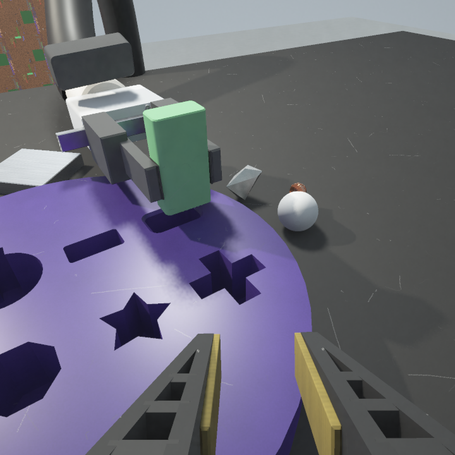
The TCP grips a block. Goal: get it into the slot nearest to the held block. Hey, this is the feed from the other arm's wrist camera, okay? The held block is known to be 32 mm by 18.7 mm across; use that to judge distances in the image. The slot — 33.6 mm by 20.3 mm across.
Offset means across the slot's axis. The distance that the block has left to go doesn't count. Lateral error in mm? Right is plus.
8.7 mm
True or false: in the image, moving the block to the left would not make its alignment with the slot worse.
True
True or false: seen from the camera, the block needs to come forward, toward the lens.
True
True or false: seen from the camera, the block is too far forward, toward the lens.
False
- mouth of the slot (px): [172, 215]
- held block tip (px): [184, 202]
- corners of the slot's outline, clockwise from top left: [142, 216], [187, 200], [202, 214], [155, 232]
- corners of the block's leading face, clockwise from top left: [157, 203], [199, 190], [211, 201], [168, 216]
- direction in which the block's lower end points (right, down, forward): [0.03, 0.80, 0.60]
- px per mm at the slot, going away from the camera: 0.9
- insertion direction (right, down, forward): [0.03, 0.80, 0.60]
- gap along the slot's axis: 7.2 mm
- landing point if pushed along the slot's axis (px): [185, 211]
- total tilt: 0°
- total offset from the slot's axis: 9.2 mm
